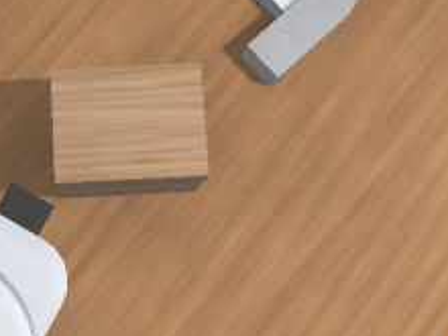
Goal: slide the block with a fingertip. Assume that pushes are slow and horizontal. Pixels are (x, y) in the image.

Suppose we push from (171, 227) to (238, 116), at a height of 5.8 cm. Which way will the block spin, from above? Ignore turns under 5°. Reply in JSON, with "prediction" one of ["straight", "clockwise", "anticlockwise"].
{"prediction": "anticlockwise"}
